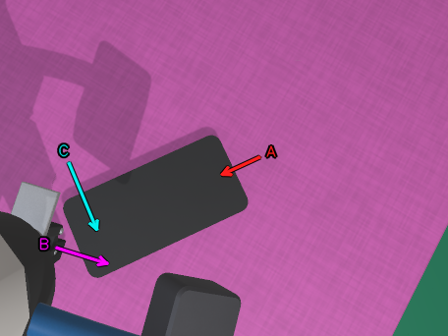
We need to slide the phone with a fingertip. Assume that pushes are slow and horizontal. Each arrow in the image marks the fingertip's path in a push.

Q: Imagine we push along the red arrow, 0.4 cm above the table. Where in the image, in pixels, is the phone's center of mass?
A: (155, 204)

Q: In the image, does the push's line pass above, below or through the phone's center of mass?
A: Through it

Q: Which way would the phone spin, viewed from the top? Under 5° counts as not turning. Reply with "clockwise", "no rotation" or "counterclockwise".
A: no rotation
